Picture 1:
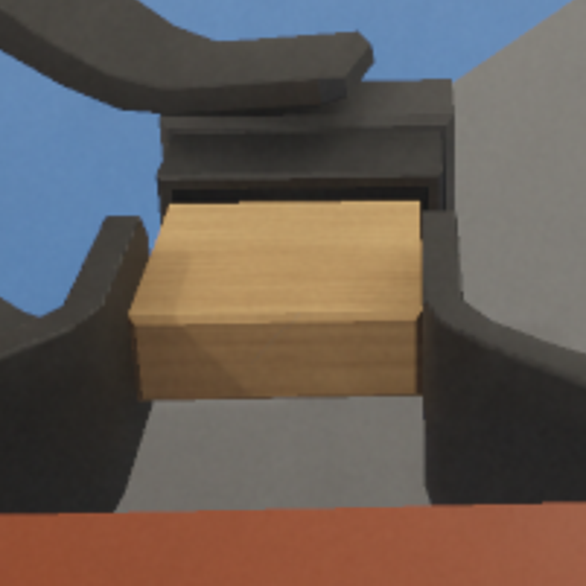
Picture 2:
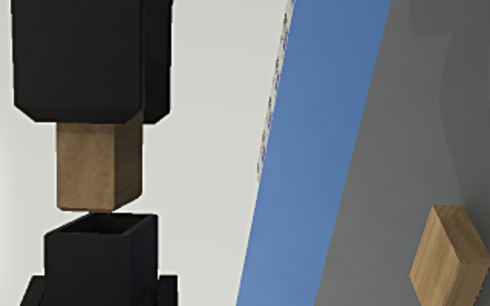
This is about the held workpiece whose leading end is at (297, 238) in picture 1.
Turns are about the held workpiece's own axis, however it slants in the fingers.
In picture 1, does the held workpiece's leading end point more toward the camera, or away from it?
Away
